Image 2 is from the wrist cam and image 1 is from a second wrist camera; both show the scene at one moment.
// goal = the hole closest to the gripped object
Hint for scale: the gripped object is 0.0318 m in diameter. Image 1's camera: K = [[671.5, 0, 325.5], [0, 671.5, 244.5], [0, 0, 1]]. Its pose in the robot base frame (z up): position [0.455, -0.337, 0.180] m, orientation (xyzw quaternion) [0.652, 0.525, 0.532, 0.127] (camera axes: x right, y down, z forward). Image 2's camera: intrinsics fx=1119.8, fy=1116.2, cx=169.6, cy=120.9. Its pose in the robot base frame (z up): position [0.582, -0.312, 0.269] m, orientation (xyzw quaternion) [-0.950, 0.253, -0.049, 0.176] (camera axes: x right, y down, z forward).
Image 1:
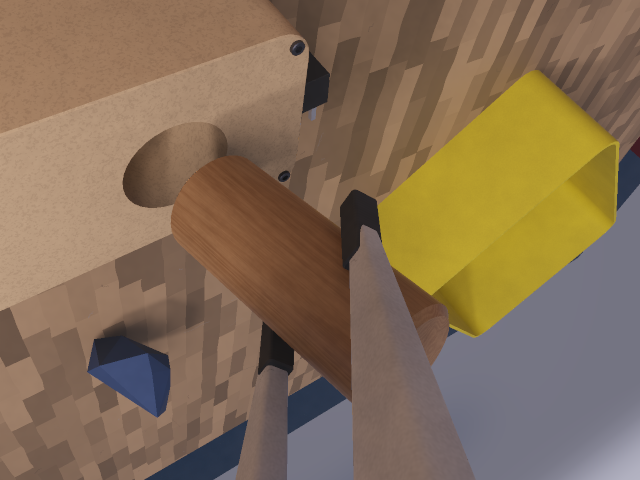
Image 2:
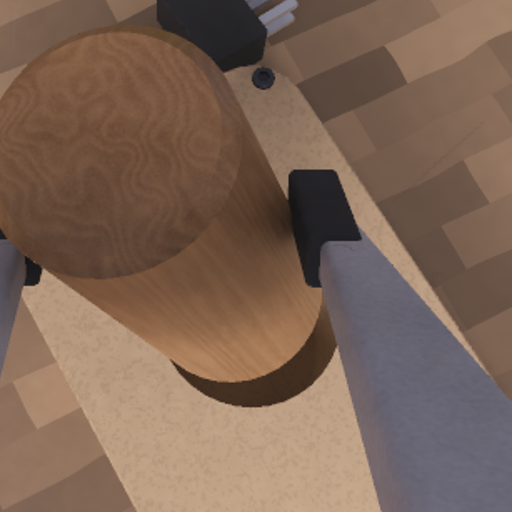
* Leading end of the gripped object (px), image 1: (213, 200)
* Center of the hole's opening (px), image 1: (177, 166)
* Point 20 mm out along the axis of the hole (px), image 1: (209, 212)
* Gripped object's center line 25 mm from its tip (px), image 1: (267, 246)
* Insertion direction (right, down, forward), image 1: [-0.56, -0.72, 0.40]
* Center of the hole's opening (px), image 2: (249, 313)
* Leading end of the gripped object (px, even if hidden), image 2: (233, 293)
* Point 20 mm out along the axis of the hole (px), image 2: (257, 291)
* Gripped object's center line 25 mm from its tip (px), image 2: (203, 257)
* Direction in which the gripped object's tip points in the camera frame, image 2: [0.24, 0.37, 0.90]
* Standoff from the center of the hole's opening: 0.0192 m
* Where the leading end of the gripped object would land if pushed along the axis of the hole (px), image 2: (228, 314)
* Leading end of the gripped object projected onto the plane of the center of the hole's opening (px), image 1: (182, 156)
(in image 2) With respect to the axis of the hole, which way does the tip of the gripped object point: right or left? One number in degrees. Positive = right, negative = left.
14
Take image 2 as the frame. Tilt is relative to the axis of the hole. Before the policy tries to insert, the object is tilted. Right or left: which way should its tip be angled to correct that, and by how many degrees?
Left, 14 degrees
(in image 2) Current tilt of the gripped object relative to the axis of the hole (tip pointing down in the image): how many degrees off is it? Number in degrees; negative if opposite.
1
